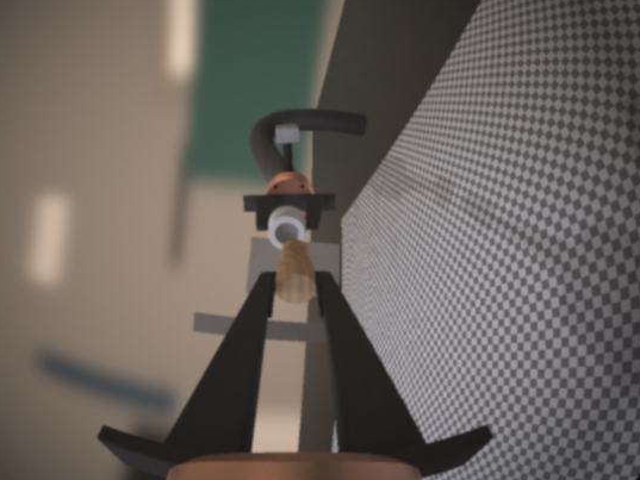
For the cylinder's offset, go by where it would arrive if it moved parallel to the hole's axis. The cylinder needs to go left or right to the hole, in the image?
Left
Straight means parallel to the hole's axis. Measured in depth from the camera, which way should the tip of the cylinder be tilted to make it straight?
Away from the camera
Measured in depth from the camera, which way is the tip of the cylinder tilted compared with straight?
Toward the camera
